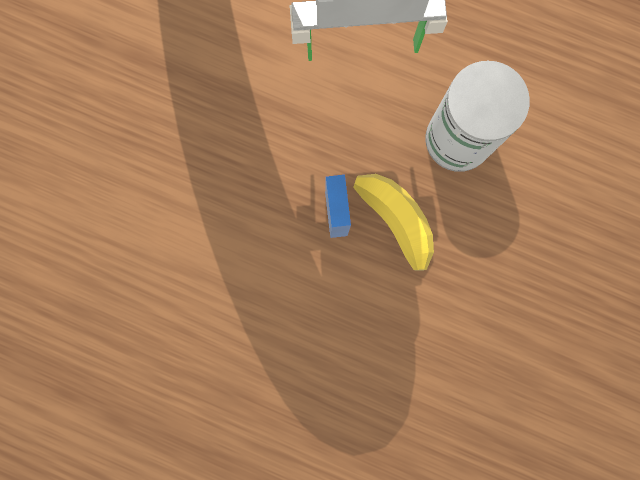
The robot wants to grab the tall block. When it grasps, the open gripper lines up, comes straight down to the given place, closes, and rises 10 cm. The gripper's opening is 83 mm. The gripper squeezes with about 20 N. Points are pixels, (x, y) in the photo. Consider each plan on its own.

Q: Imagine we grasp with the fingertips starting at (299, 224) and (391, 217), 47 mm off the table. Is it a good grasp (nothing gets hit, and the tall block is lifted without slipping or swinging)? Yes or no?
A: Yes

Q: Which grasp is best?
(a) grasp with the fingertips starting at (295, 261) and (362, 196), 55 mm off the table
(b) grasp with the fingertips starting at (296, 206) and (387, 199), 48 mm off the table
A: (b)

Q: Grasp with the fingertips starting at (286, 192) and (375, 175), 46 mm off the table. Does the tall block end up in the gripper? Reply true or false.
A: true
